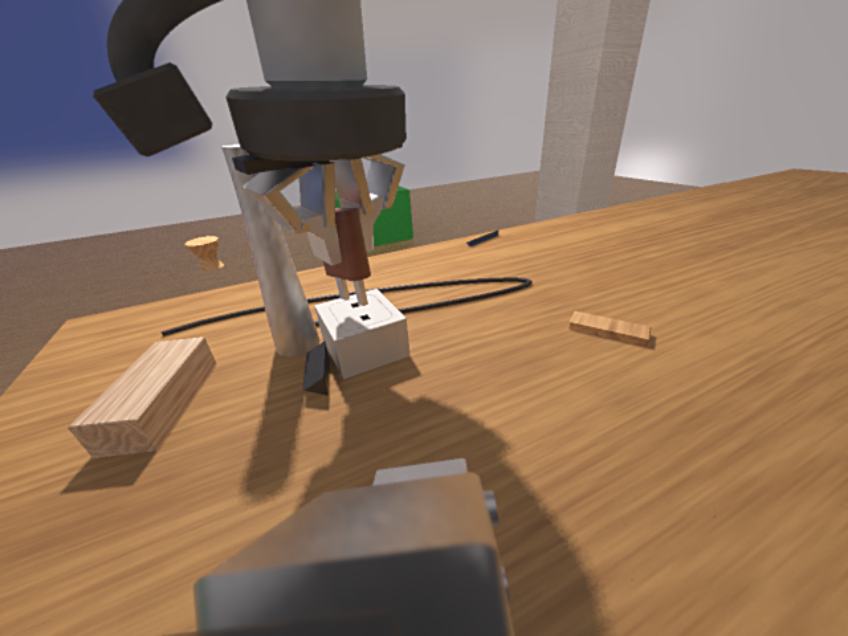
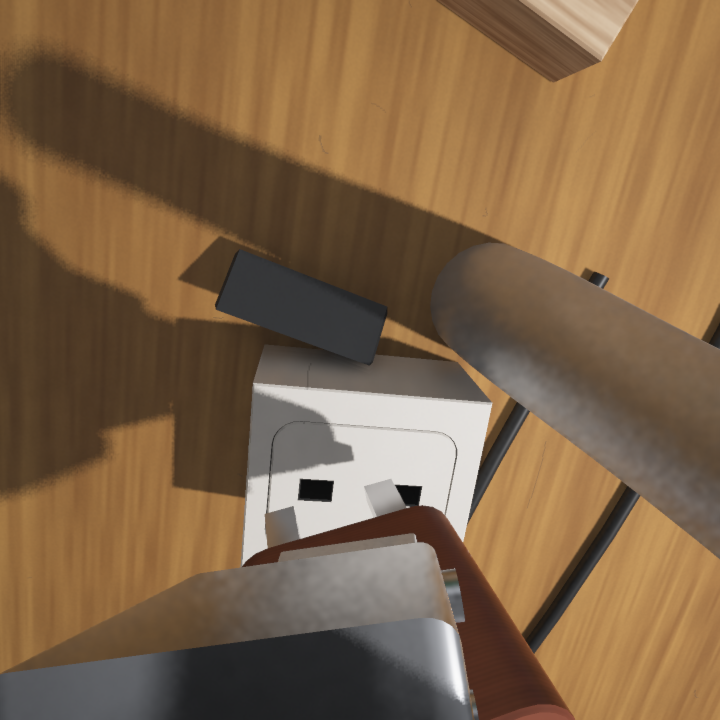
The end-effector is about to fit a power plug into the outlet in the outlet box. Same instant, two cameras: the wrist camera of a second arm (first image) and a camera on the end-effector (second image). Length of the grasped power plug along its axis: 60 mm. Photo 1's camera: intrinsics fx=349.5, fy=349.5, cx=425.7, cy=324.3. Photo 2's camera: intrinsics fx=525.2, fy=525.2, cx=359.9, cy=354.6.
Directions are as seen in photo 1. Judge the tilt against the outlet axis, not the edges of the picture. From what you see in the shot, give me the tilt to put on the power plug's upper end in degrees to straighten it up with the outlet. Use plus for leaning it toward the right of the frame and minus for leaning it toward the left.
2°

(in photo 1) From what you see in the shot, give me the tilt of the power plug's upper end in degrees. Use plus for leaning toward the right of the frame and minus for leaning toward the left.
-2°

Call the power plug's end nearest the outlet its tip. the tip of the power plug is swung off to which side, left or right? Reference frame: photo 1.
right

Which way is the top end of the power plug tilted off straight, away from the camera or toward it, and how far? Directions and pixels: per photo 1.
Away from the camera, 7 degrees

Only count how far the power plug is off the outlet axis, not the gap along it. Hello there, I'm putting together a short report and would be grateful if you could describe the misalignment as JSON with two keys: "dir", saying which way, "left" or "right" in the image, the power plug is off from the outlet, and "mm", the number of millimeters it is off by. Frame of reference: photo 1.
{"dir": "left", "mm": 3}

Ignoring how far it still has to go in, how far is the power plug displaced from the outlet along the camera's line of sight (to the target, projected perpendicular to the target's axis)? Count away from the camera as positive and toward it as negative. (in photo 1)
-9 mm

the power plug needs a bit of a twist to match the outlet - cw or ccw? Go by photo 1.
cw

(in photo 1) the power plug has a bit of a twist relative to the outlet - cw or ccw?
ccw
